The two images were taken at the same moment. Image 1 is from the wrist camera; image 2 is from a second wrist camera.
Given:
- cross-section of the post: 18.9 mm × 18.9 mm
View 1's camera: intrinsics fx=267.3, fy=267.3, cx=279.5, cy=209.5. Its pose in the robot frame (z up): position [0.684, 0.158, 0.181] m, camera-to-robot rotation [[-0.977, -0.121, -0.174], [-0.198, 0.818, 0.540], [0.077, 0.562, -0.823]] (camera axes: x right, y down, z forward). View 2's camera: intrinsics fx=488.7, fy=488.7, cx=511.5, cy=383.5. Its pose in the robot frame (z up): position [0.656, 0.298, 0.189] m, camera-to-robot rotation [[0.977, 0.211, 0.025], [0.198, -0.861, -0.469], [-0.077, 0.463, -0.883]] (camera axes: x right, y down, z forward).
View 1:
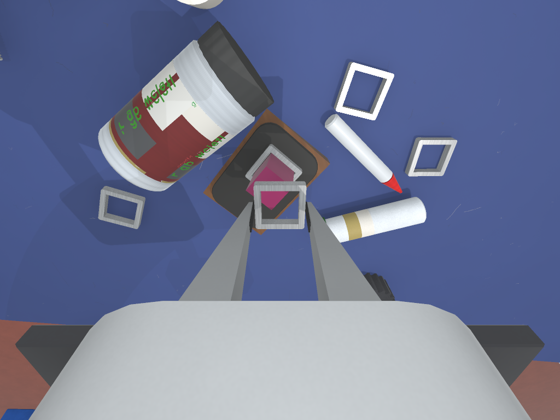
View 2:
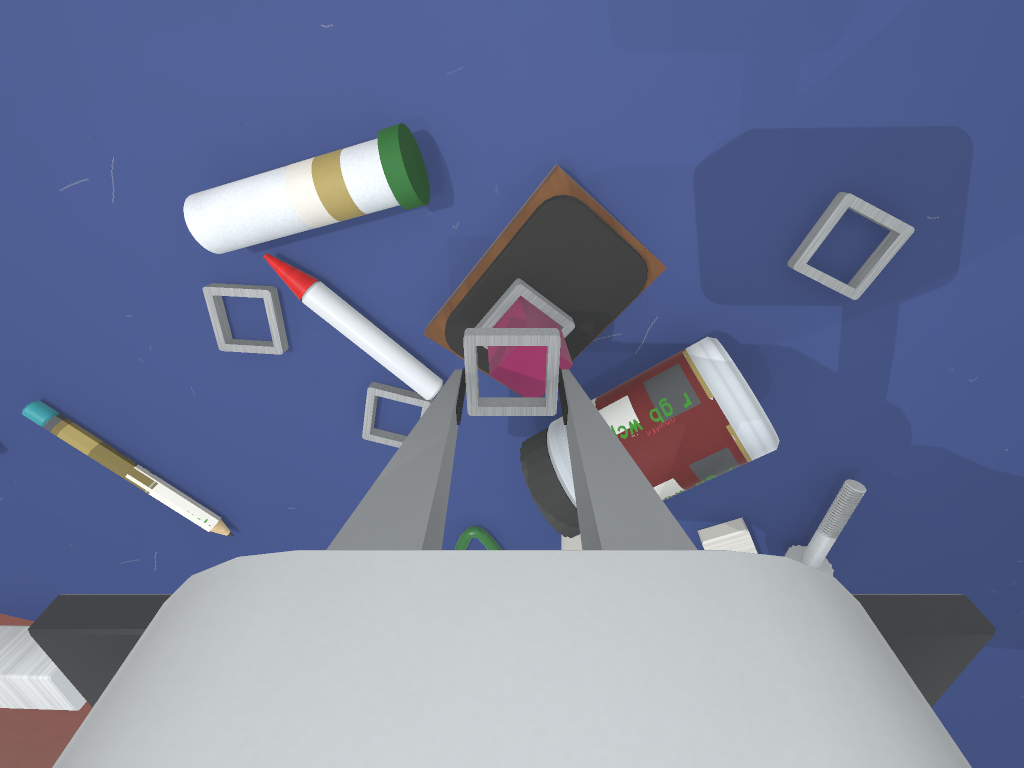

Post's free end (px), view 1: [268, 189]
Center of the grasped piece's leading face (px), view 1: [280, 203]
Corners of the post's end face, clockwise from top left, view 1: [266, 166], [292, 187], [271, 210], [245, 190]
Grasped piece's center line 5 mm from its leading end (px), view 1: [280, 208]
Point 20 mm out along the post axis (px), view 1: [264, 204]
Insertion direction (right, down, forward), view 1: [0.08, -0.45, 0.89]
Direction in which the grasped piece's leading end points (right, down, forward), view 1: [0.00, -0.52, 0.86]
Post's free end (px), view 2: [531, 370]
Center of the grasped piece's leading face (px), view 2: [511, 368]
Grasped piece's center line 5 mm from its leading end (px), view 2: [511, 377]
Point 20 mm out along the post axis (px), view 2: [539, 408]
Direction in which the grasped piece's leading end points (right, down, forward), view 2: [0.00, -0.52, 0.86]
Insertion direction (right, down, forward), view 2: [-0.08, -0.57, 0.82]
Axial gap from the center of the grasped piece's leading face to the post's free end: 6.9 mm
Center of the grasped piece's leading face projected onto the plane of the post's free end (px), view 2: [510, 356]
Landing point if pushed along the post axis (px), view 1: [280, 198]
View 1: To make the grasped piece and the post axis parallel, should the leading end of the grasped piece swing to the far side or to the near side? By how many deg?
Far side, 3 deg
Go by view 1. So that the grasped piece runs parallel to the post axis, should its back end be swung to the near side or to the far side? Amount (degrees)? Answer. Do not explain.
Near side, 3 deg
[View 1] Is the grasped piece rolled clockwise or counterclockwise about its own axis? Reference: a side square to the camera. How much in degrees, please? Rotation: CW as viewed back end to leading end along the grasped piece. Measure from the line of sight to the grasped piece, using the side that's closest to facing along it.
0 deg
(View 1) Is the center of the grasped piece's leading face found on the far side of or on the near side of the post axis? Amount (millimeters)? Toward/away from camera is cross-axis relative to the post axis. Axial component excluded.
Far side, 3.8 mm
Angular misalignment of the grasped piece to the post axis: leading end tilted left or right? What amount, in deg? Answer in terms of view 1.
Left, 5 deg
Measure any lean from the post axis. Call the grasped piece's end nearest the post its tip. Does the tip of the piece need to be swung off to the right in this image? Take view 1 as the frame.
Yes.
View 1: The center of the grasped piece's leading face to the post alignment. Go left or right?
Left
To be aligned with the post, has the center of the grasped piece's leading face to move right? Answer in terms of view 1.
No
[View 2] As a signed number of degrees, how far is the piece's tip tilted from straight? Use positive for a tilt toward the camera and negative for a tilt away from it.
-5°
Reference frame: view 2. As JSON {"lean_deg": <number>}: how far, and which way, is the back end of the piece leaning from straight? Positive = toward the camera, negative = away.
{"lean_deg": 5}
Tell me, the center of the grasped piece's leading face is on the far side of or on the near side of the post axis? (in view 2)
Near side
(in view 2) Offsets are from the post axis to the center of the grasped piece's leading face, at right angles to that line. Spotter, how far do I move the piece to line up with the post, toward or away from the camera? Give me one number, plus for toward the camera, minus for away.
-6.3 mm
